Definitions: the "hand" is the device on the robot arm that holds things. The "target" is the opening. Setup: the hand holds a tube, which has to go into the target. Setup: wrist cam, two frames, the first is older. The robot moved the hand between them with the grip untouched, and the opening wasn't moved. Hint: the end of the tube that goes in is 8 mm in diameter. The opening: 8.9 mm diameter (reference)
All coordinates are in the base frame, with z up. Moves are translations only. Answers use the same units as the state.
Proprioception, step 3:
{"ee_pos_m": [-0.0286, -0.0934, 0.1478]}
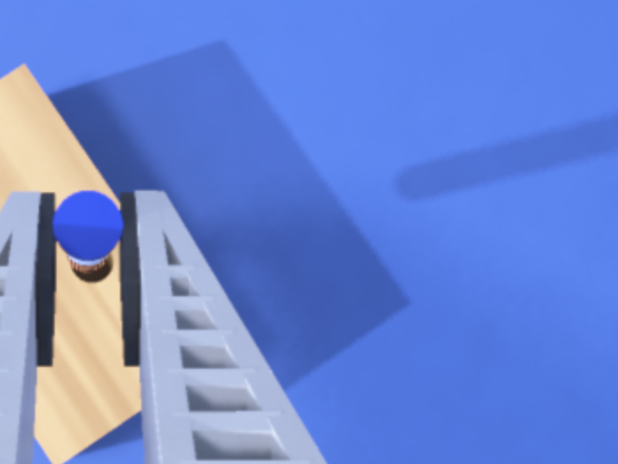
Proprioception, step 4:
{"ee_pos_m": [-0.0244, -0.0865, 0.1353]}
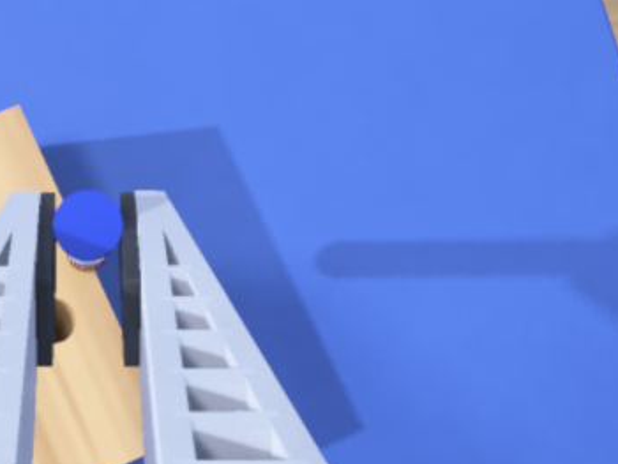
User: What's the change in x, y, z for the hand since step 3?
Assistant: [0.0042, 0.0069, -0.0125]
